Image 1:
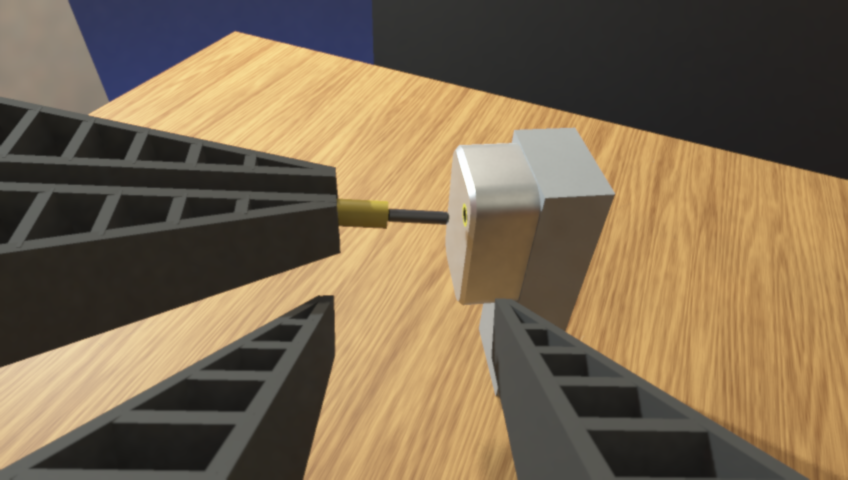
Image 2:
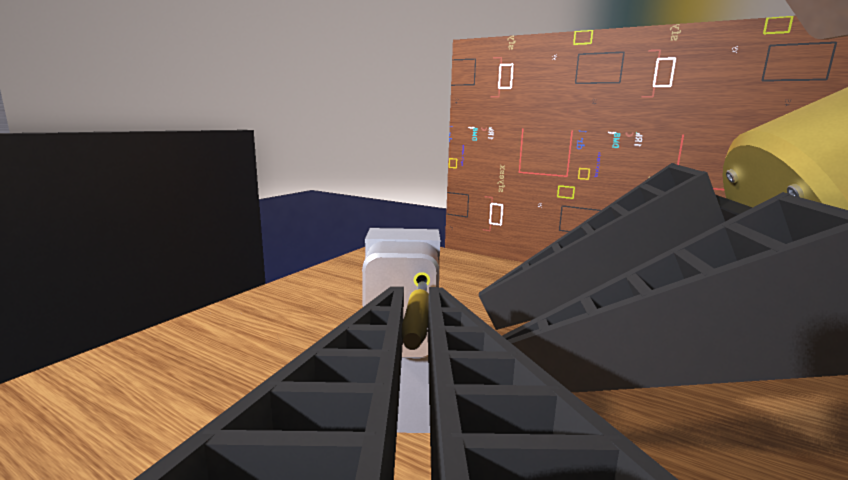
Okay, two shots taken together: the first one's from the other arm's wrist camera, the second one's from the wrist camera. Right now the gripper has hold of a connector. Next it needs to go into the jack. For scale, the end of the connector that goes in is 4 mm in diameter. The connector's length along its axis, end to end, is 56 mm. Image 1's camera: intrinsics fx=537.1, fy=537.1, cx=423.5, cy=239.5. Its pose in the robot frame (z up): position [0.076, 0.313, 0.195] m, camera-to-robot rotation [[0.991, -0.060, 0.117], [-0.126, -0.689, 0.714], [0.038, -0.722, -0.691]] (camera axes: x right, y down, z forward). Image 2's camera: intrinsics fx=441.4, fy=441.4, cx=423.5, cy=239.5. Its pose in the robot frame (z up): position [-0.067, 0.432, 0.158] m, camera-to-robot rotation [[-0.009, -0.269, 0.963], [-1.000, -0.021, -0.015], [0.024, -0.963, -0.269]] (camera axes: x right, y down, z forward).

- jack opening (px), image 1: [464, 215]
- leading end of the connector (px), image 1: [448, 218]
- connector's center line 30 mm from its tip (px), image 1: [345, 212]
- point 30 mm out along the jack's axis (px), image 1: [362, 220]
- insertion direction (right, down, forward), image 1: [0.99, -0.06, 0.12]
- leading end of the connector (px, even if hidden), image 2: [422, 285]
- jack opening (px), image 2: [421, 280]
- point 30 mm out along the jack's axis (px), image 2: [422, 310]
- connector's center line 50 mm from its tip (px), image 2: [413, 333]
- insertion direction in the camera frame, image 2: [-0.01, -0.27, 0.96]
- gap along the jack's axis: 4.9 mm
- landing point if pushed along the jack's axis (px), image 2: [422, 281]
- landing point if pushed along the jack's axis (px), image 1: [464, 217]
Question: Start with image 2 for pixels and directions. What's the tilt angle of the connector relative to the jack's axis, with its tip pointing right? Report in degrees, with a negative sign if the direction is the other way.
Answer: +3.3
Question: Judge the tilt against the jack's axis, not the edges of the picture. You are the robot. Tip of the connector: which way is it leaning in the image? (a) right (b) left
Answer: a
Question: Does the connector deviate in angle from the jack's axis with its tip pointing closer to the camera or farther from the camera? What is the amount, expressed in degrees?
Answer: farther, 5.2°
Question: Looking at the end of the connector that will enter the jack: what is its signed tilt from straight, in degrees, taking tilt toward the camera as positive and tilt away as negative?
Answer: -5.2°
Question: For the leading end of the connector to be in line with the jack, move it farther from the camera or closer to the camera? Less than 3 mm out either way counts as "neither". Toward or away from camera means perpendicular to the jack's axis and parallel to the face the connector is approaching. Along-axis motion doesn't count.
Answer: neither
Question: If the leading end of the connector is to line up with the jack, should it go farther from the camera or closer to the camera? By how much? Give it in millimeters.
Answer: closer, 0.7 mm
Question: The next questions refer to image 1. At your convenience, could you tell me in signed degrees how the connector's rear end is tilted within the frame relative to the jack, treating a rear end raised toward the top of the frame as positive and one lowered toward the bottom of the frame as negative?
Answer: +6.2°
